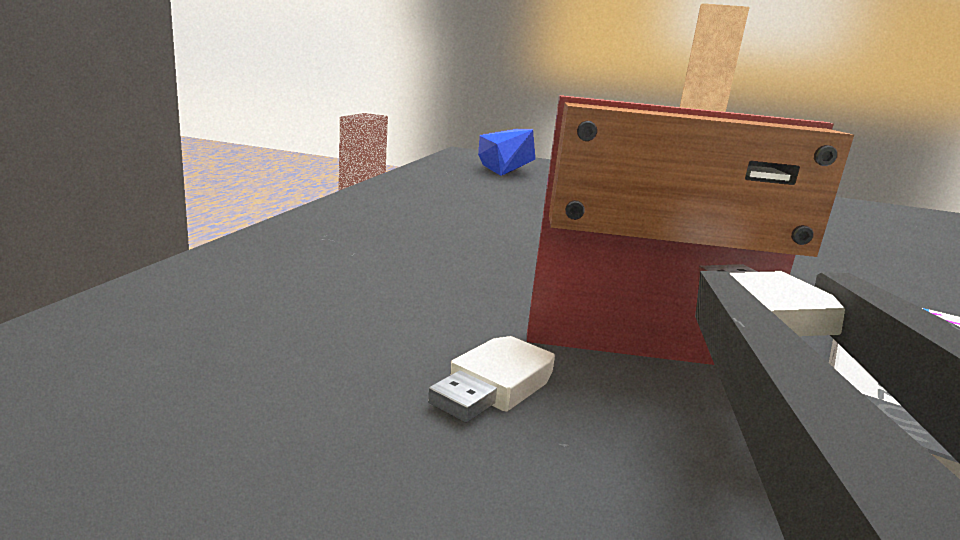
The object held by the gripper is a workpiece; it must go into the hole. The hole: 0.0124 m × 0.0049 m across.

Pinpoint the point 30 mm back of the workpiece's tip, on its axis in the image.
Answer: (786,310)
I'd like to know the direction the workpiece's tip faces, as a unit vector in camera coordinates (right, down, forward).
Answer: [-0.06, -0.26, 0.96]
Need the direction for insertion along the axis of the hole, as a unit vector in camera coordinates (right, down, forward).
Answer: [0.09, -0.33, 0.94]
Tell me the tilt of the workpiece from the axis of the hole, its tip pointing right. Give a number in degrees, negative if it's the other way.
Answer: -9
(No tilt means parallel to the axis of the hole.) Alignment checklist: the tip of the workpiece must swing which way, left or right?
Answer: right
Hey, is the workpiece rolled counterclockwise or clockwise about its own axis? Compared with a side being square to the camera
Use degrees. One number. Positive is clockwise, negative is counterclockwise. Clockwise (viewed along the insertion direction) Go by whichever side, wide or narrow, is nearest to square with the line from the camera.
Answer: -30
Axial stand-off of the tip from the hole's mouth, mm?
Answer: 1.1 mm
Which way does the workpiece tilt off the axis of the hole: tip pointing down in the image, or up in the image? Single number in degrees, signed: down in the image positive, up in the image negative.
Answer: 4
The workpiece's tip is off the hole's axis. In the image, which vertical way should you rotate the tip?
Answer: Up
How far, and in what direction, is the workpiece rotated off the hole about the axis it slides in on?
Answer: 6 degrees counterclockwise
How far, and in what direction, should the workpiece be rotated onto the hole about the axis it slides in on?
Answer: 6 degrees clockwise
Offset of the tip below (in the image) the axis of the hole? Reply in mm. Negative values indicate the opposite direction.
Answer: 26.2
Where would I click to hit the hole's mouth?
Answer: (772,172)
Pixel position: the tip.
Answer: (720,272)
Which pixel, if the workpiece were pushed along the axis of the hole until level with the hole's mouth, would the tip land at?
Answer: (718,271)
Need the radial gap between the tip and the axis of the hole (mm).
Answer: 27.9 mm
